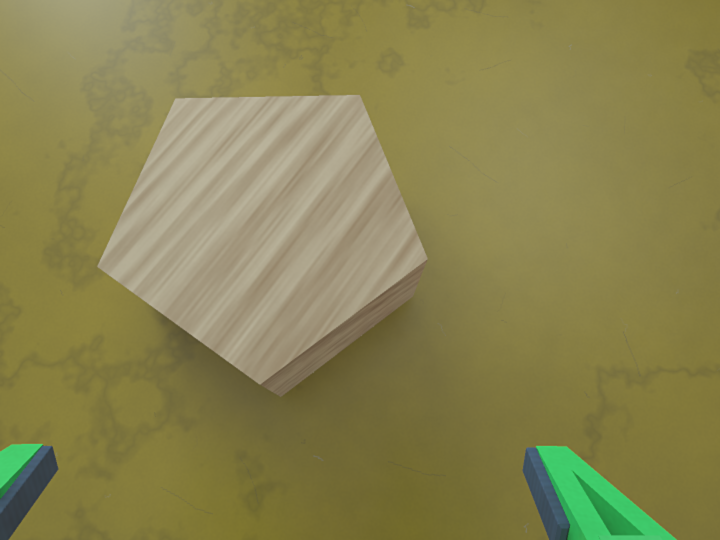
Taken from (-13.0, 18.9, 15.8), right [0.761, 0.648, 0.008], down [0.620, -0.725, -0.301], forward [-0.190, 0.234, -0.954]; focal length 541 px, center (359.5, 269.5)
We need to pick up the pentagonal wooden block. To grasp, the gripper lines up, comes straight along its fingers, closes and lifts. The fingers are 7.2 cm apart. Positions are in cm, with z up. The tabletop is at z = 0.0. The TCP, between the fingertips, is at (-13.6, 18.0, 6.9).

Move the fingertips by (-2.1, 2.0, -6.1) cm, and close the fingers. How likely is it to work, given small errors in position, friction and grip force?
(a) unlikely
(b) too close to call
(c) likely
a

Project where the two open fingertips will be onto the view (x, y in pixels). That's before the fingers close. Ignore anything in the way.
(177, 340) and (436, 341)

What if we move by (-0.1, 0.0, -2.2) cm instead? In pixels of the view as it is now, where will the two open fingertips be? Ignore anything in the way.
(112, 449) and (486, 451)

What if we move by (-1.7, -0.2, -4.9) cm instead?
(110, 408) and (404, 409)
